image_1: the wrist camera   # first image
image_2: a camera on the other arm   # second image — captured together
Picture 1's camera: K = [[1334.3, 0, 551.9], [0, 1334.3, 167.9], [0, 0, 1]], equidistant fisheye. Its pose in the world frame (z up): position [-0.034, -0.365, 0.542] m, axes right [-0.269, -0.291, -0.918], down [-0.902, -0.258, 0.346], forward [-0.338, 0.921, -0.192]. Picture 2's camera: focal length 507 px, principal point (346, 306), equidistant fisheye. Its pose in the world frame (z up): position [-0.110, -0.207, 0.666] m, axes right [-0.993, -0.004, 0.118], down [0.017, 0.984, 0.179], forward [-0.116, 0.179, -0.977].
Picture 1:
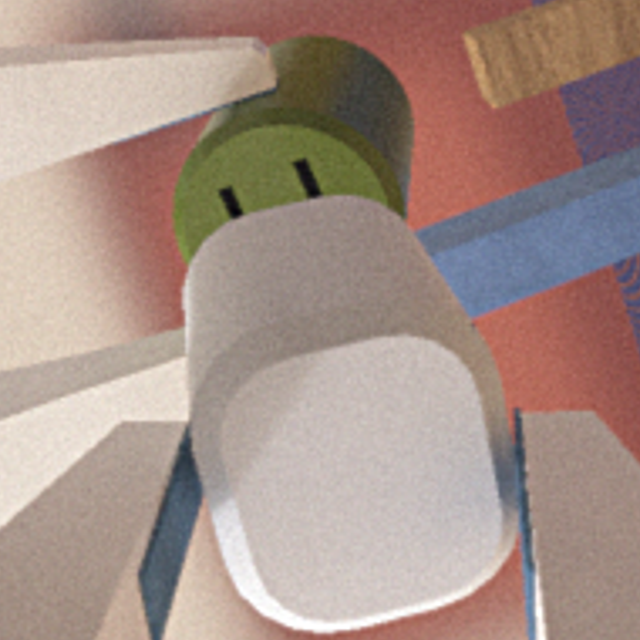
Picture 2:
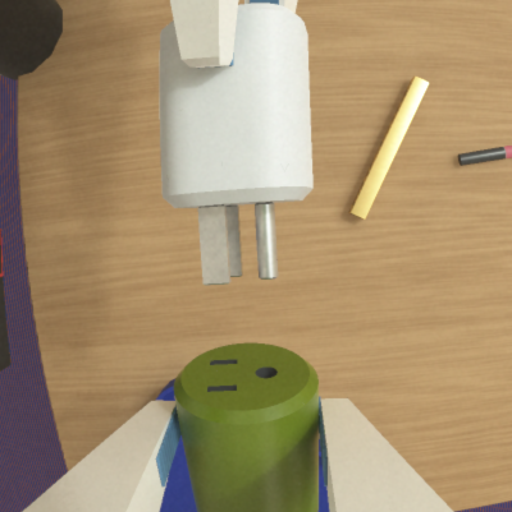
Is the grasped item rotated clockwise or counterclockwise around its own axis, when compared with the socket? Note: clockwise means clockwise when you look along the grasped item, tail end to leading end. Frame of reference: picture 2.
clockwise
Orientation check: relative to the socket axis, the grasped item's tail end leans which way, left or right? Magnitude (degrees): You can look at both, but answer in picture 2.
left, 1 degree
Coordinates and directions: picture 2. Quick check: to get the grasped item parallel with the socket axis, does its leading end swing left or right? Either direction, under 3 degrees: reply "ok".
ok
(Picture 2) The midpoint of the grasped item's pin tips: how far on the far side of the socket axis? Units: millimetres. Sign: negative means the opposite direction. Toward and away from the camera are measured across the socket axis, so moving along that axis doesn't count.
4.8
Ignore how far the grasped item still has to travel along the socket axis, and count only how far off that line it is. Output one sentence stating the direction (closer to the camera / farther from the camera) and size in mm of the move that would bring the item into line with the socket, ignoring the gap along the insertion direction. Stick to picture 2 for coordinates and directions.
Move it 4.8 mm closer to the camera.
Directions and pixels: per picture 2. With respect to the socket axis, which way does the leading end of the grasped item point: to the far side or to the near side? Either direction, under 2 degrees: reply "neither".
near side
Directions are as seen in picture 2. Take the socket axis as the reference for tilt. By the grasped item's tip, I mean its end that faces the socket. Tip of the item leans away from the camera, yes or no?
No
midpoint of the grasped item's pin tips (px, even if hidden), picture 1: (300, 284)
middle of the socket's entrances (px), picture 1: (284, 223)
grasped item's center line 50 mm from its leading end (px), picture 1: (347, 430)
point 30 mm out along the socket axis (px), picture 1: (257, 306)
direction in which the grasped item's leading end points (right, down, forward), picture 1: [-0.27, -0.22, 0.94]
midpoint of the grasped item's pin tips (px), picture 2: (244, 279)
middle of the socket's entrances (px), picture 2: (243, 373)
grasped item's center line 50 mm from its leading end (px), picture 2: (235, 74)
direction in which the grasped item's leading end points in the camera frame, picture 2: [0.04, 0.98, 0.19]
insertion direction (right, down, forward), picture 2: [-0.03, 0.91, 0.40]
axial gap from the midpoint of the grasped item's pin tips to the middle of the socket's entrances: 23.3 mm
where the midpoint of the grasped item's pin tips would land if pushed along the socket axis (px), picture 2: (249, 363)
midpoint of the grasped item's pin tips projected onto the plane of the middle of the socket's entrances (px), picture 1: (316, 222)
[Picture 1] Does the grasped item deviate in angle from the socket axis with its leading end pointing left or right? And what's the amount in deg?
left, 9 degrees
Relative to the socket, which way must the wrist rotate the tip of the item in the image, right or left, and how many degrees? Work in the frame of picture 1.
Right, 9 degrees
